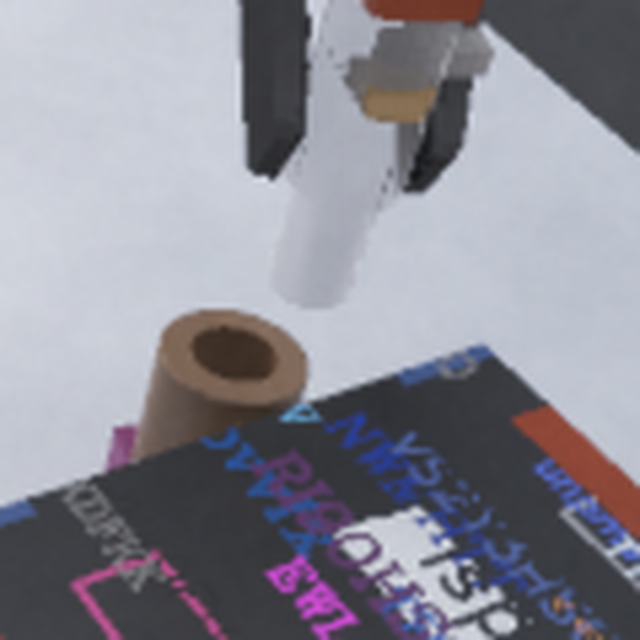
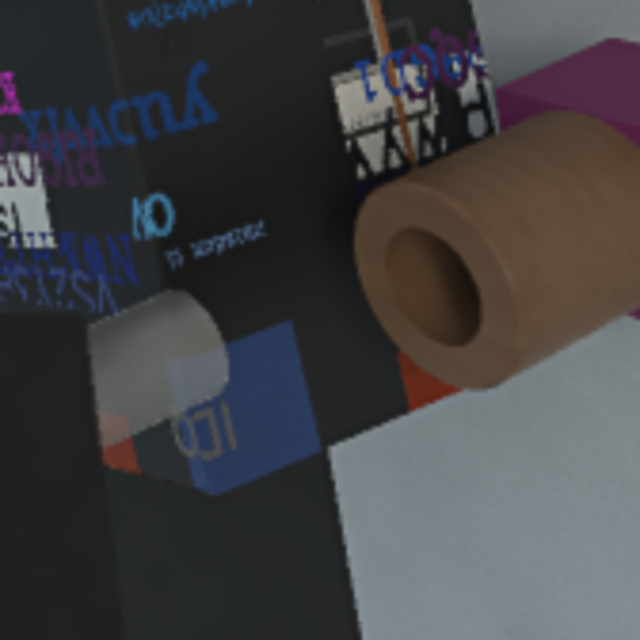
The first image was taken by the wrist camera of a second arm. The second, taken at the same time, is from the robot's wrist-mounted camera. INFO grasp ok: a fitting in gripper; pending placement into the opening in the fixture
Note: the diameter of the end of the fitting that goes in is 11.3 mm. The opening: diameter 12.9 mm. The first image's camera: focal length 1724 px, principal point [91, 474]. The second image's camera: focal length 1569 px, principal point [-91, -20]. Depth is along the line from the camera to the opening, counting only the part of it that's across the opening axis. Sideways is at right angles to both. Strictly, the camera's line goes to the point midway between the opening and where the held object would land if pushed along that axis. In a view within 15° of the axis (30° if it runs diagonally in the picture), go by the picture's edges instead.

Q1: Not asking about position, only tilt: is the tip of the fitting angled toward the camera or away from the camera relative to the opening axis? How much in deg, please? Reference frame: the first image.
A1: Away, 1.6°

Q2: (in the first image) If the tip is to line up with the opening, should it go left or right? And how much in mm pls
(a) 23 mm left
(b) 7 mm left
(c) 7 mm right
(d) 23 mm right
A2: b

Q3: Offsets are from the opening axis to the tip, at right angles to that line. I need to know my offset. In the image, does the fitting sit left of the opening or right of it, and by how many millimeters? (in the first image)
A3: Right of it, 7 mm

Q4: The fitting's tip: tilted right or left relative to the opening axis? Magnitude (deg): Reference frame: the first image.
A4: Left, 0.7°

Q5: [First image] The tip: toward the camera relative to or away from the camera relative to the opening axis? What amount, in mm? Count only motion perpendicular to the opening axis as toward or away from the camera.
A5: Toward, 10 mm

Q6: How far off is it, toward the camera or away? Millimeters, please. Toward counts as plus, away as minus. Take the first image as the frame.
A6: +10 mm
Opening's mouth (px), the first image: [235, 353]
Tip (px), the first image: [307, 284]
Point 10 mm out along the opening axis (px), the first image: [249, 299]
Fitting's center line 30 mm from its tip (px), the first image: [369, 89]
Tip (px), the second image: [195, 341]
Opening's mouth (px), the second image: [432, 287]
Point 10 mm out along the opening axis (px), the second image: [360, 323]
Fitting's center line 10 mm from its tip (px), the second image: [115, 377]
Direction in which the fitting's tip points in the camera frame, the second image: [0.87, -0.27, 0.40]
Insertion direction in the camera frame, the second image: [0.86, -0.28, 0.43]
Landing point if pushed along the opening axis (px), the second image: [349, 266]
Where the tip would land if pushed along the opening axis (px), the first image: [271, 407]
